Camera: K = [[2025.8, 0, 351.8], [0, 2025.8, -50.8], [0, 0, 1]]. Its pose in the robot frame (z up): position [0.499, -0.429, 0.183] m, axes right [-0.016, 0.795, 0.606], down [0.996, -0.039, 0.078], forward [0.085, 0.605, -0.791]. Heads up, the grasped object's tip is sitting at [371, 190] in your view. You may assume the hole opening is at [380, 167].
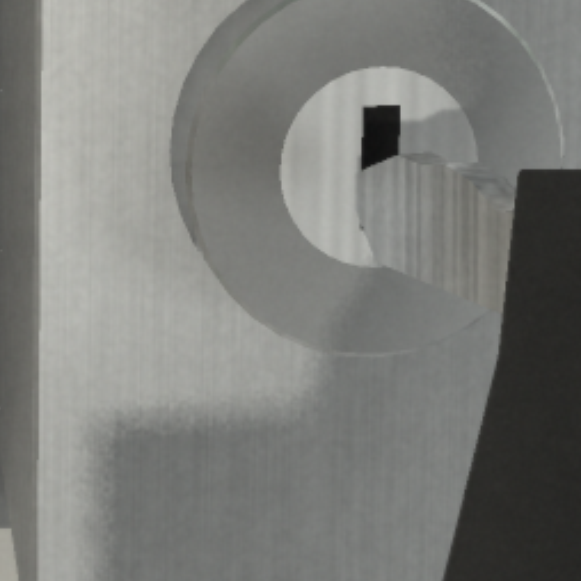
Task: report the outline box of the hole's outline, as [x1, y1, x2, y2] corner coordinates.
[359, 105, 400, 229]
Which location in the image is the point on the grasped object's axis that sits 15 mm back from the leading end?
[480, 228]
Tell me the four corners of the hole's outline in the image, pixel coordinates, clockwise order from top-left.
[362, 105], [400, 105], [397, 228], [359, 229]
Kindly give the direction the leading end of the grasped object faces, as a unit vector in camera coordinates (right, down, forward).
[-0.46, -0.06, 0.89]
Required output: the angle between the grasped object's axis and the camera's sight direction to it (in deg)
29°
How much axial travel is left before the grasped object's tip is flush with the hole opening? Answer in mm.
4.3 mm
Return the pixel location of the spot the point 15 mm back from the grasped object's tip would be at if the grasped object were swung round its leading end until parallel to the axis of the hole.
[425, 237]
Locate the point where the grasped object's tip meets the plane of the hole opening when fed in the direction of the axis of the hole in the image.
[358, 178]
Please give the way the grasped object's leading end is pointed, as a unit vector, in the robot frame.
[0.03, 0.18, -0.98]
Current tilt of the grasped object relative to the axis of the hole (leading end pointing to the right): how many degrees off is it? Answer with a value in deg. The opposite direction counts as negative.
-15
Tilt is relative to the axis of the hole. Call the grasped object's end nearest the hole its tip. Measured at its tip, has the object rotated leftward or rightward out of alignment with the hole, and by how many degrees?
Leftward, 15°
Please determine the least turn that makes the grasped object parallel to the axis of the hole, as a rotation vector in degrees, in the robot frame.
[15, 1, 1]
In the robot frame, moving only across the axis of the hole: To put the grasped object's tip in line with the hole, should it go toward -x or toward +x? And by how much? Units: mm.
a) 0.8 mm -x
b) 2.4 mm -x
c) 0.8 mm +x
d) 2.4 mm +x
a
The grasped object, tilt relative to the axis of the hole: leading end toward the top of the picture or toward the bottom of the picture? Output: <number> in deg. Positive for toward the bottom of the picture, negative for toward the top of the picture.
1
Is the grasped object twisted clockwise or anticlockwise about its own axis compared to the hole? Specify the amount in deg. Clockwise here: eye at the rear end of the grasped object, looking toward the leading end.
anticlockwise, 1°
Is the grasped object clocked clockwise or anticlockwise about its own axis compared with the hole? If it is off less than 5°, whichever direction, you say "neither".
neither
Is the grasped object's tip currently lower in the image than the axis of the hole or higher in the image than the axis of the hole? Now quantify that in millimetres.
lower, 0.7 mm
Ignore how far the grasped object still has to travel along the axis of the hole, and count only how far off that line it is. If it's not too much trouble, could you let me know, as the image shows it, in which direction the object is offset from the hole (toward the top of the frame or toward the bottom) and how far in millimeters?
Toward the bottom of the frame, 0.7 mm
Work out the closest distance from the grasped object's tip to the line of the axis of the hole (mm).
1.8 mm
